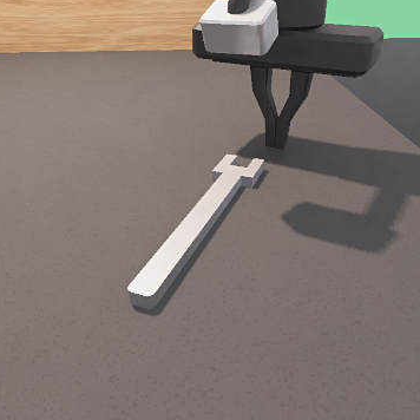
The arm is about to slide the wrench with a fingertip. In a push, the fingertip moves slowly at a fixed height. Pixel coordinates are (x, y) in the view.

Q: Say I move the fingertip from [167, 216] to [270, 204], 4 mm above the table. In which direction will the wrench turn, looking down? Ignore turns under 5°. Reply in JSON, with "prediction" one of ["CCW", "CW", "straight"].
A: {"prediction": "CCW"}
